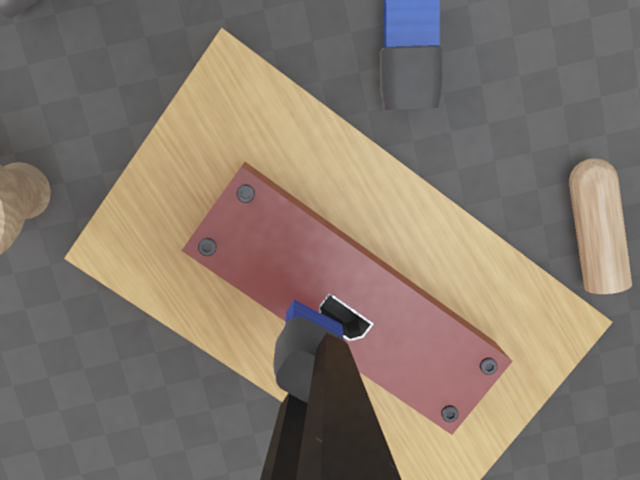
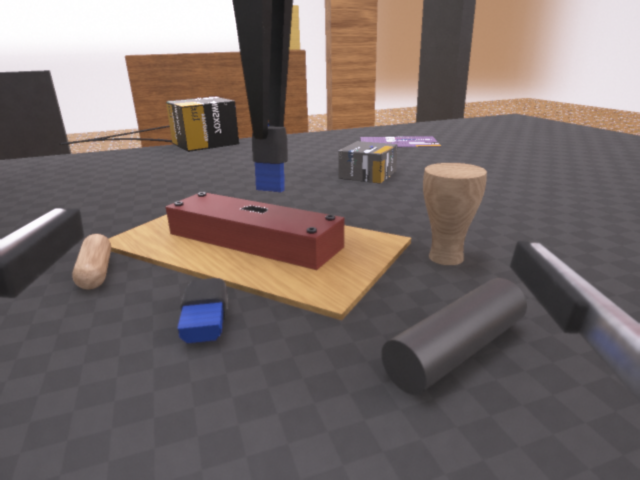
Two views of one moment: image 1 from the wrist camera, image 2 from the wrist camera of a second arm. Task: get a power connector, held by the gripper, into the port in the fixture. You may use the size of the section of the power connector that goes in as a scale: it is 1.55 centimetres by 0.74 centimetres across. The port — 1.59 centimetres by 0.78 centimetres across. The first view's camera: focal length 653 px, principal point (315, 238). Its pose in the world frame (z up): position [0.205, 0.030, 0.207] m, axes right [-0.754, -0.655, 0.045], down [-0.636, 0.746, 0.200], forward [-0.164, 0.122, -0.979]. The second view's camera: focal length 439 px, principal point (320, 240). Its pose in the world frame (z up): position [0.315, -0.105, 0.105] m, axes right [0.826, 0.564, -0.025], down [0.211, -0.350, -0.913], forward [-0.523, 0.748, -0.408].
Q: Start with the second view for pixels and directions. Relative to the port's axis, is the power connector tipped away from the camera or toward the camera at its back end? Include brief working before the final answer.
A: If it were straight, the power connector would be seen about 73° from end-on
It's seen about 78° from end-on
Its back end leans 78 - 73 = 5° away from the camera, so its tip points toward the camera
Answer: away
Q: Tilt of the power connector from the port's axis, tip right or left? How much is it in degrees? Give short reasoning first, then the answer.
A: Tip at (271, 189)
30 mm back along its center line: (269, 134)
If it were straight, that would be at (267, 134)
The difference has a component of 1.9 px right
At about 1.91 px/mm, that's 1.9 / 1.91 = 1.0 mm
Its back end leans asin(1.0 / 30) = 2° that way, so its tip points left
Answer: left, 2°
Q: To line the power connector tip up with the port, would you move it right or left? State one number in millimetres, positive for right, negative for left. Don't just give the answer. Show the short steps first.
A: Tip at (271, 189), port at (255, 209)
Gap along the axis ≈ 11.7 mm
Pushed straight in, it lands at (273, 210)
Its miss has a component of 17.5 px right
Scale that way ≈ 1.79 px/mm
Offset = 17.5 / 1.79 = 9.8 mm
Answer: -9.8
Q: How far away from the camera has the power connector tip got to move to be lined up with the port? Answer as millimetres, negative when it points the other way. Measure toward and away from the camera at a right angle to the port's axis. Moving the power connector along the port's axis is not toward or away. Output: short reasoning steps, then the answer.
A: The second view: tip at (271, 189), port at (255, 209)
The first view: tip at (311, 322), port at (342, 319)
Let g be the gap along the axis, d the offset away from the second view's camera, and s the offset to the right in the second view
s ≈ 9.8 mm
In the second view it looks 9.8 mm out along the axis: 0.94 g + 0.34 d - 0.01 s = 9.8
In the first view it looks -1.5 mm out along the axis: 0.33 g + 0.92 d - 0.22 s = -1.5
Solving: g = 11.8 mm, d = -3.5 mm
Answer: 3.5
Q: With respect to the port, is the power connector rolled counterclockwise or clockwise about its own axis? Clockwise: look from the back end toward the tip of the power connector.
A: counterclockwise
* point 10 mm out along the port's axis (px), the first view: (345, 330)
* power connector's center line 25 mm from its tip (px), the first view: (312, 363)
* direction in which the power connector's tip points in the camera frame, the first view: [-0.01, -0.28, 0.96]
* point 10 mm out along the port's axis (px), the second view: (253, 192)
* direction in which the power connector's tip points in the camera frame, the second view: [0.00, 0.95, 0.33]
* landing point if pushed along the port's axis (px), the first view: (310, 309)
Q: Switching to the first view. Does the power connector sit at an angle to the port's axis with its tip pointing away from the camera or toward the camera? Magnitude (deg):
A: toward, 4°
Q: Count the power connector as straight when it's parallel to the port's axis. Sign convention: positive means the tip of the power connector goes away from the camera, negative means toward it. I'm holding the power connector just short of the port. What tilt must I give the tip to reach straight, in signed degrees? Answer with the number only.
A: 4
